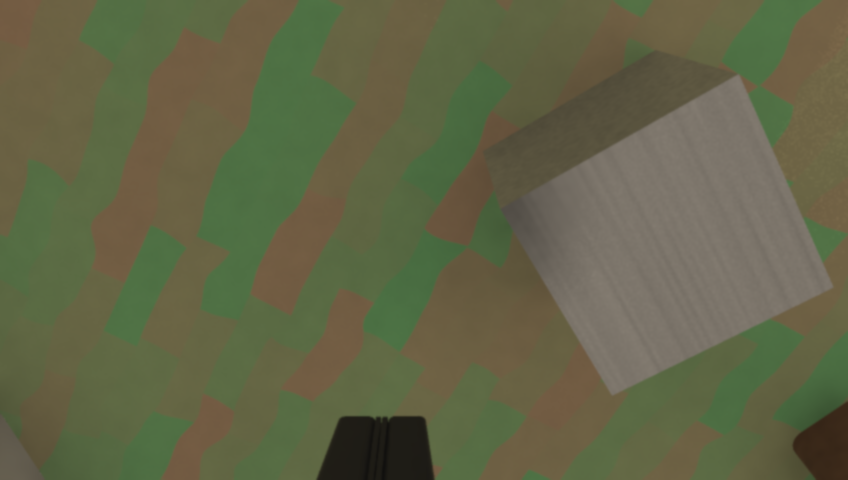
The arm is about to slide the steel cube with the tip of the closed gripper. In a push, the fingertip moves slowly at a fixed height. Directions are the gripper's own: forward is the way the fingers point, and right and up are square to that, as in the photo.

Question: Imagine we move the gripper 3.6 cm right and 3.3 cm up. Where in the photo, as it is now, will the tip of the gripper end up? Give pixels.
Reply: (590, 285)

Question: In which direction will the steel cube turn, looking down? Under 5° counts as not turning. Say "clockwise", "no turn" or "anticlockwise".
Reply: no turn
